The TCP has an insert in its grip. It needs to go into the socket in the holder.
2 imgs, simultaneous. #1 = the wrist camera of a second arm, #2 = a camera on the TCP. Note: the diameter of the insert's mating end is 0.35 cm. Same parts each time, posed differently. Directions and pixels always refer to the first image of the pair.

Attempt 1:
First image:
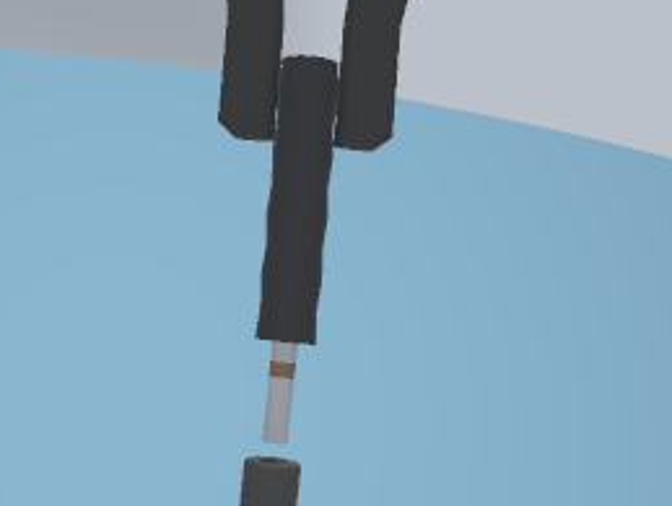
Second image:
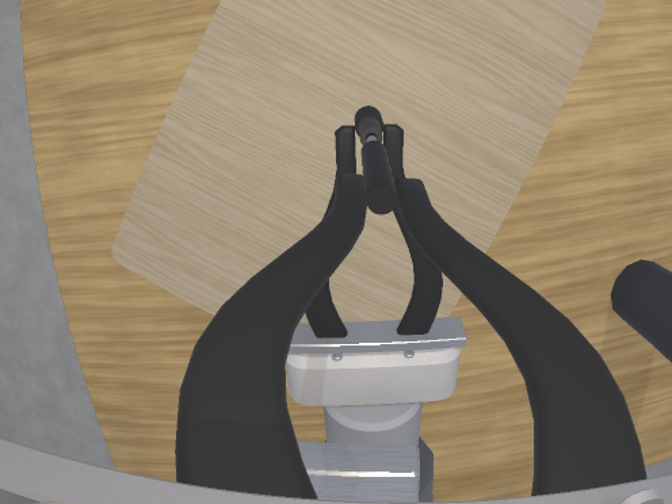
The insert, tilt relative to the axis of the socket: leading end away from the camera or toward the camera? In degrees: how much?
0.0°

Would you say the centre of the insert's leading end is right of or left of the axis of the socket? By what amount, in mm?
0 mm

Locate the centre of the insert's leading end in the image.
(274, 442)

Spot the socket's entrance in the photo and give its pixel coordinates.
(272, 460)

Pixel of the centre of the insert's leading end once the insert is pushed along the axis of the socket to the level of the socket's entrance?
(272, 460)

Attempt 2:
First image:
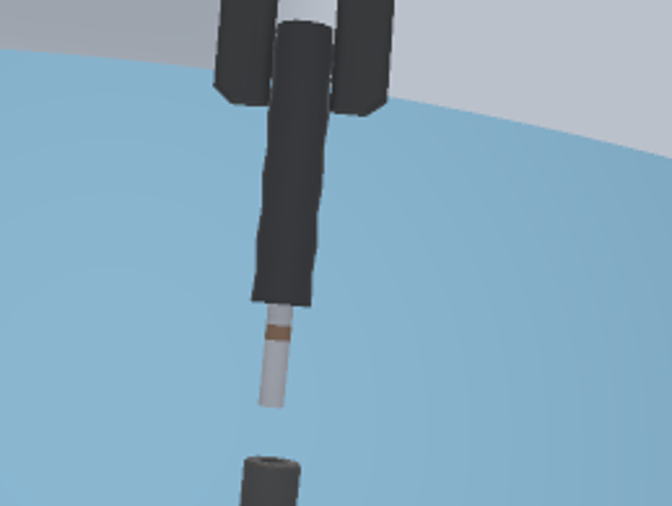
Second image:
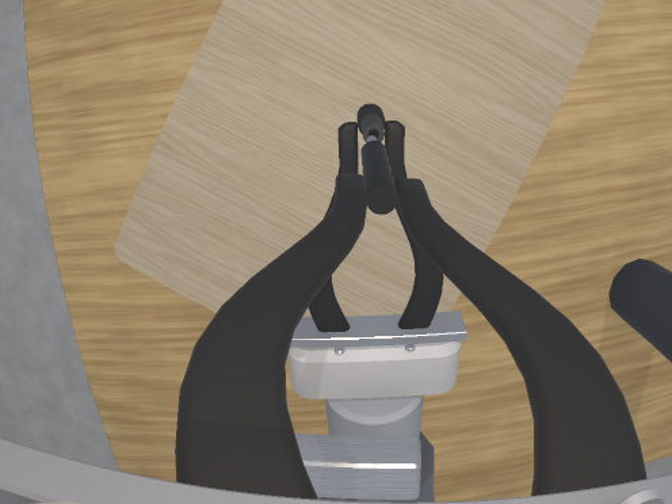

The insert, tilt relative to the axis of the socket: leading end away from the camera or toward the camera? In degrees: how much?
0.0°

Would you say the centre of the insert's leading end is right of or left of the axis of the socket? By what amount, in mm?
left, 1 mm

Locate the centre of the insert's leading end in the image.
(270, 406)

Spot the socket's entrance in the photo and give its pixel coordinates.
(272, 460)

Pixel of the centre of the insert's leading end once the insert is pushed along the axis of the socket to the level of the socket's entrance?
(265, 459)

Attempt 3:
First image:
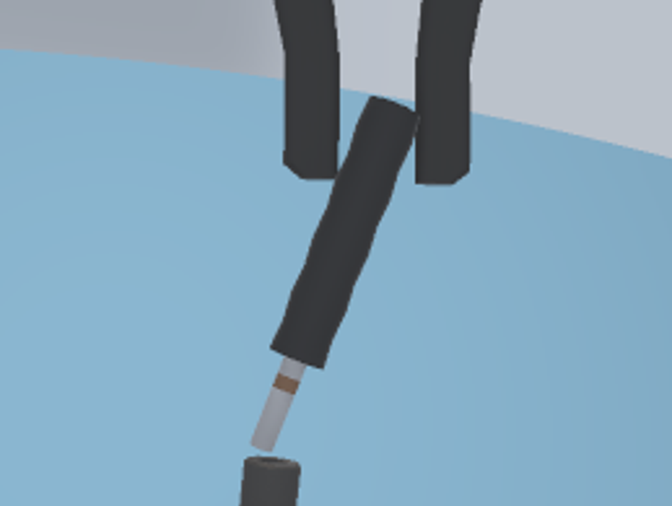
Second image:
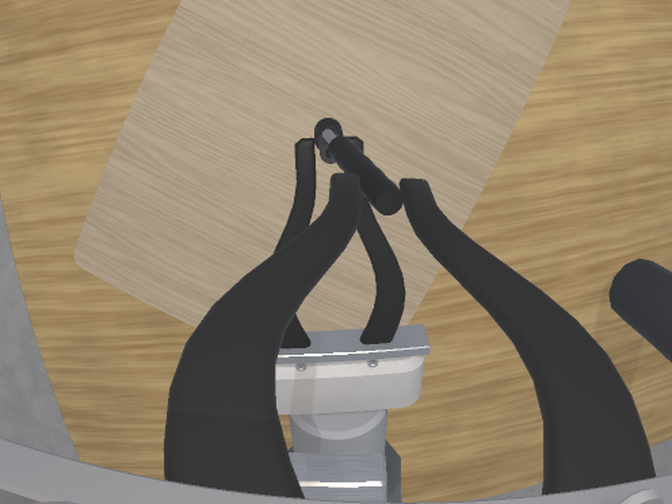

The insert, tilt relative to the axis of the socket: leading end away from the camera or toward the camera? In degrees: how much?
away, 2.3°

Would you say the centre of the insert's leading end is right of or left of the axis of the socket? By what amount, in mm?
left, 2 mm

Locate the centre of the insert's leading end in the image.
(260, 447)

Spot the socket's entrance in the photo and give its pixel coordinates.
(272, 460)

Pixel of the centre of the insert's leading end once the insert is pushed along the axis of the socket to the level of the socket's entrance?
(260, 451)

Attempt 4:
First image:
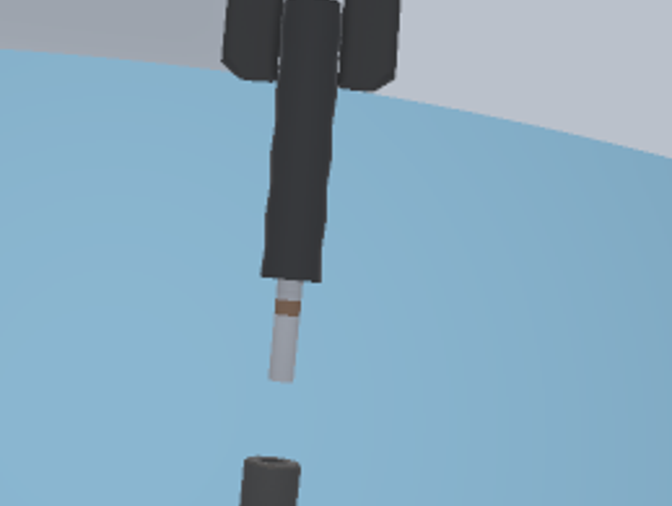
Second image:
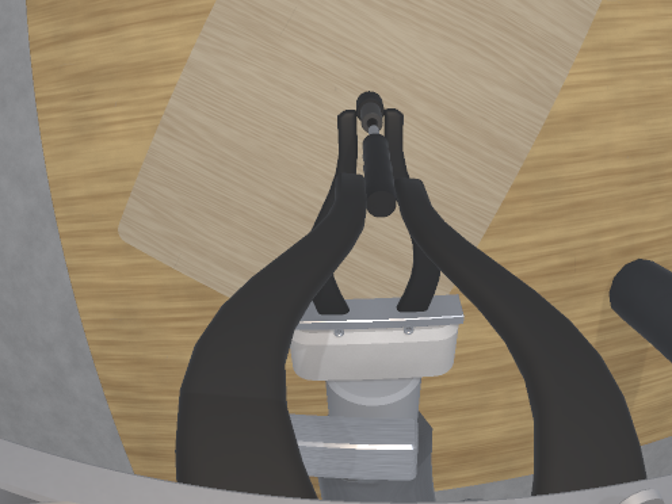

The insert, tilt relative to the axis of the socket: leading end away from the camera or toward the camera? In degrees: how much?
away, 2.7°

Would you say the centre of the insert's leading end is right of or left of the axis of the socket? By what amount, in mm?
0 mm

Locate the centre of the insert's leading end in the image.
(280, 380)

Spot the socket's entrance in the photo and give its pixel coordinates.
(272, 460)

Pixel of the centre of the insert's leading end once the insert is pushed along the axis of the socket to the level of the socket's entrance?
(272, 459)

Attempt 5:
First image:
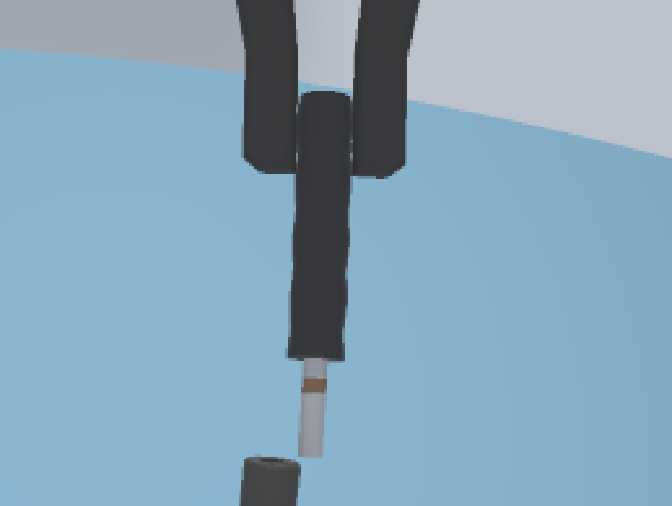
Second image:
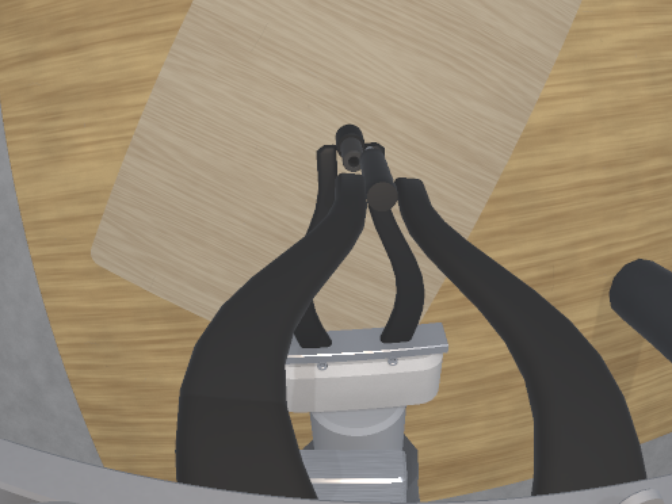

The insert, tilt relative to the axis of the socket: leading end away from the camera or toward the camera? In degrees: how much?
toward, 7.5°

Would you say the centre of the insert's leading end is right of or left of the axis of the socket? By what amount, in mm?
right, 5 mm

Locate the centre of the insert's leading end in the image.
(310, 457)

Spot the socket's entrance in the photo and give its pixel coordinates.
(272, 460)

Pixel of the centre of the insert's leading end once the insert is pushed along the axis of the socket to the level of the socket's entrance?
(309, 460)

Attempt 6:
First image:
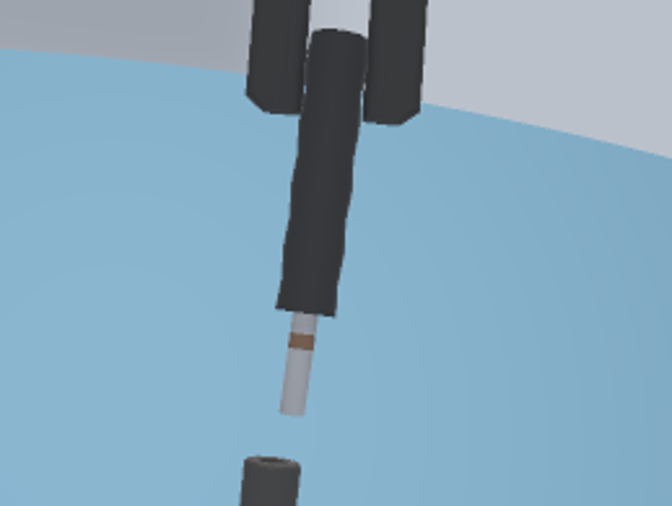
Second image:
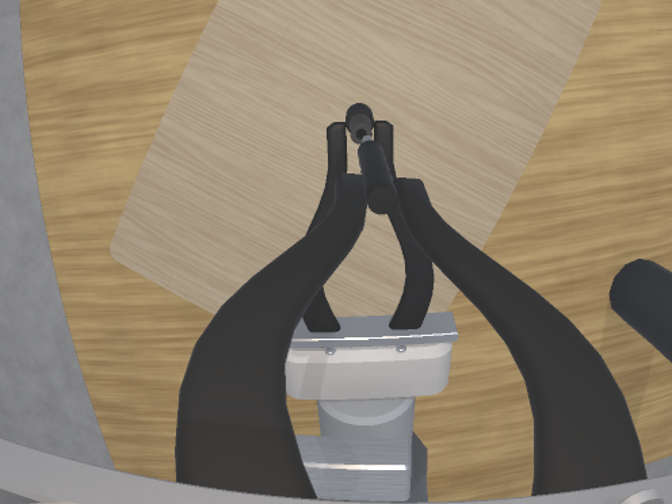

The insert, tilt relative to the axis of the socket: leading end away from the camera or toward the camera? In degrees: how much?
away, 0.1°

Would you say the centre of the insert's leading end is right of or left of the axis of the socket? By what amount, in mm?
right, 2 mm

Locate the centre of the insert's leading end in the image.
(291, 414)

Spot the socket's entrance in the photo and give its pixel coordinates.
(272, 460)

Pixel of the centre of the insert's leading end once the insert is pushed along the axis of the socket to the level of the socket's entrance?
(286, 462)
